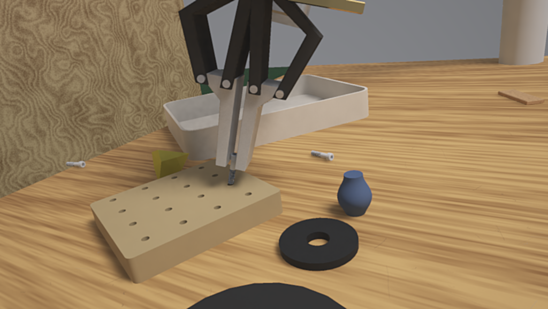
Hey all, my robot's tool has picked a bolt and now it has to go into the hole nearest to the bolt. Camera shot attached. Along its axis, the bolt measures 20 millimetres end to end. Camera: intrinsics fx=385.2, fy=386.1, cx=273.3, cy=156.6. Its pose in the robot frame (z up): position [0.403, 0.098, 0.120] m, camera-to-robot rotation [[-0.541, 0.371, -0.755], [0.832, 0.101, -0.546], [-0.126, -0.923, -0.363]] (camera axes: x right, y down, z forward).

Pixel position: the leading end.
[230, 182]

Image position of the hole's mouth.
[230, 184]

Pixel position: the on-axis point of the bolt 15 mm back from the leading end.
[233, 161]

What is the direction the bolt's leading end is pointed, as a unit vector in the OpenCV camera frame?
[-0.16, 0.92, 0.35]

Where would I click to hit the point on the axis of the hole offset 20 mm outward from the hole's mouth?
[225, 156]

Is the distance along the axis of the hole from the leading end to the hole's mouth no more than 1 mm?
Yes

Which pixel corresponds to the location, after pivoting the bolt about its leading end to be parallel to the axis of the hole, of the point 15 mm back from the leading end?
[227, 161]

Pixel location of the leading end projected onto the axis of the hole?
[230, 183]

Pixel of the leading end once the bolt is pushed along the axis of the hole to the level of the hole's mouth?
[231, 183]

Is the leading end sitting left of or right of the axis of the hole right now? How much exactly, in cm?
0.03 cm right

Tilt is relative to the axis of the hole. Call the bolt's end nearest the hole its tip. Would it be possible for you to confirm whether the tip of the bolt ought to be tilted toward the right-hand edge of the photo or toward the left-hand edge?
It ought to be tilted toward the right-hand edge.

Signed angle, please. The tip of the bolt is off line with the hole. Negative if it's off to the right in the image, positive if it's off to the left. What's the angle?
17°

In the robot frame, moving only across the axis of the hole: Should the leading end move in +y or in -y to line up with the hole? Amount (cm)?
0.00 cm

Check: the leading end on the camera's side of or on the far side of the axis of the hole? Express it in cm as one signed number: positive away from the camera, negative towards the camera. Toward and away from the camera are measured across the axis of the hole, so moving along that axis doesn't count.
0.04

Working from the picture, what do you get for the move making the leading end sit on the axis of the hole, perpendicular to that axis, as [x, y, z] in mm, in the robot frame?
[0.5, 0.0, 0.0]

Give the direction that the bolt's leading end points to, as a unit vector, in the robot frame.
[0.16, -0.24, -0.96]
